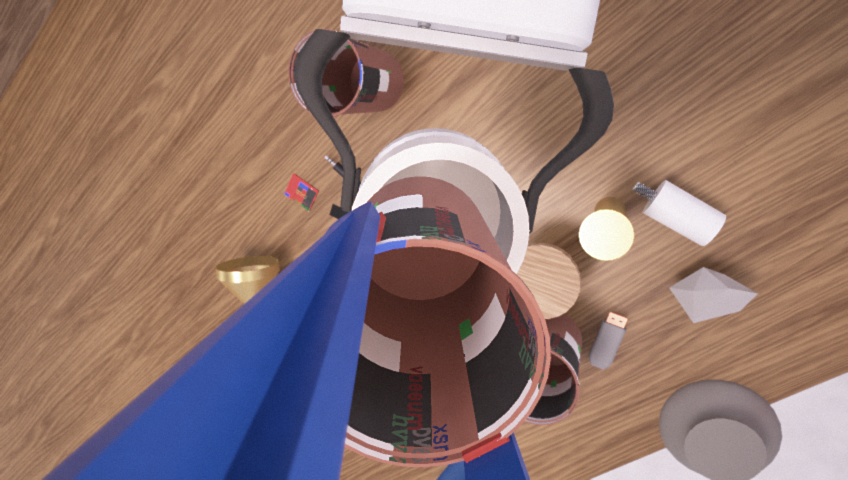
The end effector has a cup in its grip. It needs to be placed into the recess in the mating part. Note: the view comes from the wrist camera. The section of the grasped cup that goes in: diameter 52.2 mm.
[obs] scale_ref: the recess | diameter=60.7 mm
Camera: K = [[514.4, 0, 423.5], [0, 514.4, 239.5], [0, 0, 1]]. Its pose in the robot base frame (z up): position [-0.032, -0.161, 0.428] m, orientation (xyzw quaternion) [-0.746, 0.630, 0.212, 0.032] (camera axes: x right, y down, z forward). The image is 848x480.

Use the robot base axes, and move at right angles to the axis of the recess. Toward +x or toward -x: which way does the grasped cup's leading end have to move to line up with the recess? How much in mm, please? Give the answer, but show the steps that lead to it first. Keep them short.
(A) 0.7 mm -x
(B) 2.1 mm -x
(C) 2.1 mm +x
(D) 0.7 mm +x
Move to the right ≈ 7.9 mm, along [0.20, -0.91, -0.36]
Move away from the viewer ≈ -0.5 mm, along [-0.98, -0.19, -0.08]
x: 7.9 × 0.2 + -0.5 × -0.98 = 2.1 mm
So: C
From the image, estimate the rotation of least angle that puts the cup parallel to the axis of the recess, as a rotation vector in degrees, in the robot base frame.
[0, 3, 1]
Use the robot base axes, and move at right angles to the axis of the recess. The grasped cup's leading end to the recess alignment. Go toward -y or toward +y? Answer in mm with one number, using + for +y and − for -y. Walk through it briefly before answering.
Move to the right ≈ 7.9 mm, along [0.20, -0.91, -0.36]
Move away from the viewer ≈ -0.5 mm, along [-0.98, -0.19, -0.08]
y: 7.9 × -0.91 + -0.5 × -0.19 = -7.1 mm
So: -7.1
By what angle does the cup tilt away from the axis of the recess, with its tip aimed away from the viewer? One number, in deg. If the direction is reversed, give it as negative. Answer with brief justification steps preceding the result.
Tip at (420, 241)
50 mm back along its center line: (419, 295)
If it were straight, that would be at (421, 288)
The difference has a component of 7.4 px away from the viewer
At about 3.08 px/mm, that's 7.4 / 3.08 = 2.4 mm
Its rear end leans asin(2.4 / 50) = 3° that way, so its tip points toward the viewer
So: -3
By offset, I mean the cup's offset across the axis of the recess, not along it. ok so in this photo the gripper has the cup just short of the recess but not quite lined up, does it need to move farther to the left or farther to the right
farther to the right
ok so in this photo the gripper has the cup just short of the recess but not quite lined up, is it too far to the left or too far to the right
too far to the left
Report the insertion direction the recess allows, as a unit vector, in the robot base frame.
[0.00, 0.37, -0.93]
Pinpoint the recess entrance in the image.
(439, 234)
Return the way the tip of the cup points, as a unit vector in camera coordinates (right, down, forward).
[-0.01, -0.33, 0.95]
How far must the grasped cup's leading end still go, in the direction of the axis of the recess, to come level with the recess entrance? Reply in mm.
6.2 mm
